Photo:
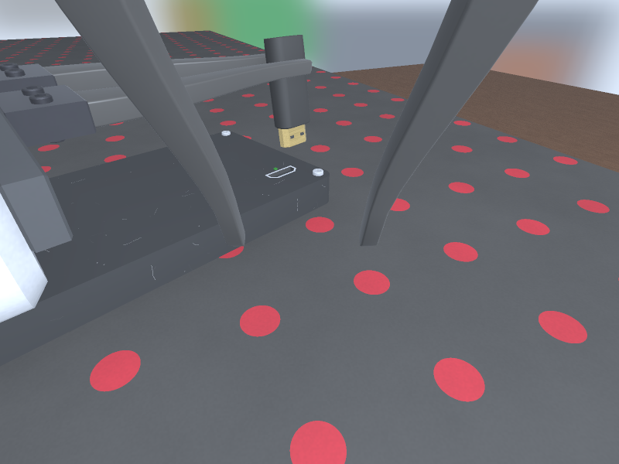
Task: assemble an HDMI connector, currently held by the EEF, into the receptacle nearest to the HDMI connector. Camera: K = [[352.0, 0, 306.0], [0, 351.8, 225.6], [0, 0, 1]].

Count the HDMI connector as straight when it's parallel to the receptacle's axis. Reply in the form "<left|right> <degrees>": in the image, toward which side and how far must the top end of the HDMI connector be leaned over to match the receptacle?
right 4

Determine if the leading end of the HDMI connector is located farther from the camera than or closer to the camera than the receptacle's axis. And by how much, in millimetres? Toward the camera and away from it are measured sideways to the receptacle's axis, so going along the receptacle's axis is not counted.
3.4 mm farther

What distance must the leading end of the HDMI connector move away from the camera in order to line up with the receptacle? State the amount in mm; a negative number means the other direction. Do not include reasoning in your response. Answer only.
-3.4

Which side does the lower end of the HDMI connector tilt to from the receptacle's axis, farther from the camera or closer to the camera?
Closer

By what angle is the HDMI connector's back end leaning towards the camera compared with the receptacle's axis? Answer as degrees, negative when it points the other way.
-4

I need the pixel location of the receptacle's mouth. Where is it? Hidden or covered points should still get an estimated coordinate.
[282, 172]

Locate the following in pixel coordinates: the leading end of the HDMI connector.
[295, 143]

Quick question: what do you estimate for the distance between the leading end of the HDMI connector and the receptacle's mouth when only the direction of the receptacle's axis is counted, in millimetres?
12.9

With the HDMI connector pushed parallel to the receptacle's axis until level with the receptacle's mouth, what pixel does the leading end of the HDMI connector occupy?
[295, 168]

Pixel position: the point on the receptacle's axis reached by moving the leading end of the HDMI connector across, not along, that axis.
[281, 146]

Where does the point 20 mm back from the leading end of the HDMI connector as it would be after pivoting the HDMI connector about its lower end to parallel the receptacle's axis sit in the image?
[293, 99]
